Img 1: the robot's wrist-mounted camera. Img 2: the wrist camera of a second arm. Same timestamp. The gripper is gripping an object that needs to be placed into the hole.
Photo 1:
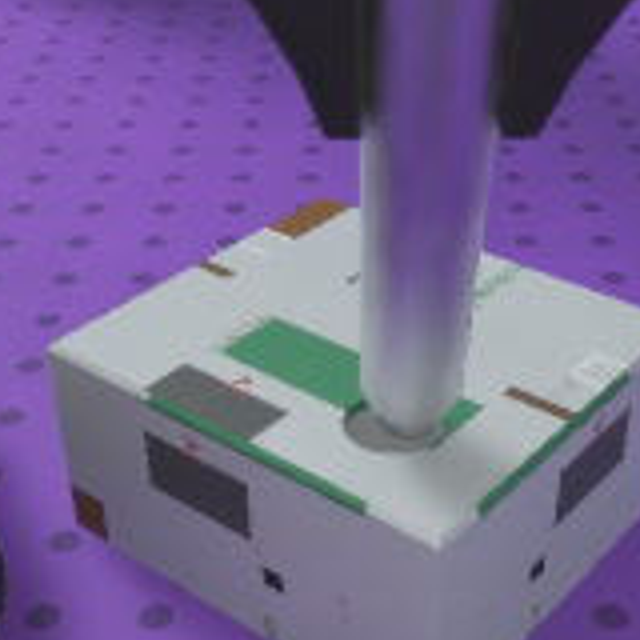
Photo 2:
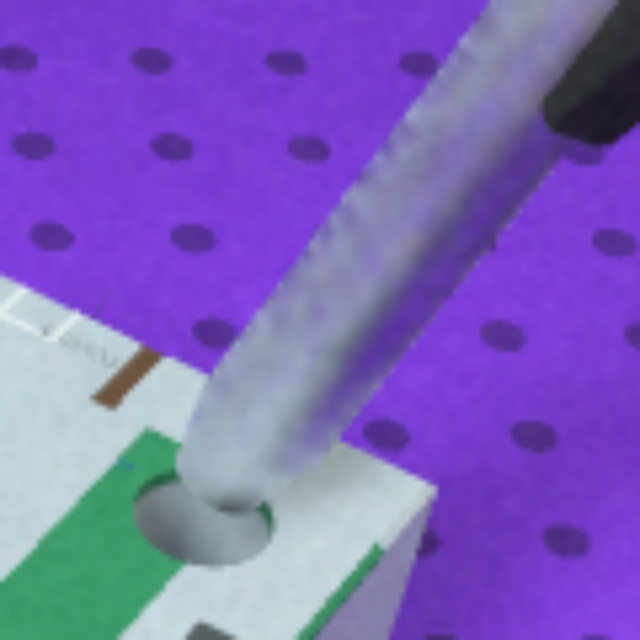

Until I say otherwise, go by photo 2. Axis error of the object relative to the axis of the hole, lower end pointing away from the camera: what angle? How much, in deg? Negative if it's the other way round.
-7.5

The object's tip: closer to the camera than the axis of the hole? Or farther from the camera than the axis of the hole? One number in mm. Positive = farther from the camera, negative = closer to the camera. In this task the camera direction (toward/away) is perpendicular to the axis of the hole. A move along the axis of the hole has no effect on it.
1.9

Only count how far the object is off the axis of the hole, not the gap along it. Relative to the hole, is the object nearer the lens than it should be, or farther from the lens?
Farther
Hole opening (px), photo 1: (393, 423)
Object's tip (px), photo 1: (409, 410)
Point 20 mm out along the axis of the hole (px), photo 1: (395, 265)
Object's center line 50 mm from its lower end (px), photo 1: (433, 50)
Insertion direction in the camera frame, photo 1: [0.00, 0.82, 0.58]
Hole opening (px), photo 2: (203, 516)
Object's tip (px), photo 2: (216, 480)
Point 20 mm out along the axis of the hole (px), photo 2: (252, 328)
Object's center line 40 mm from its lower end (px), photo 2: (507, 105)
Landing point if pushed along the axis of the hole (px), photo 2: (210, 502)
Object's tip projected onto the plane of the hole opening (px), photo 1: (409, 427)
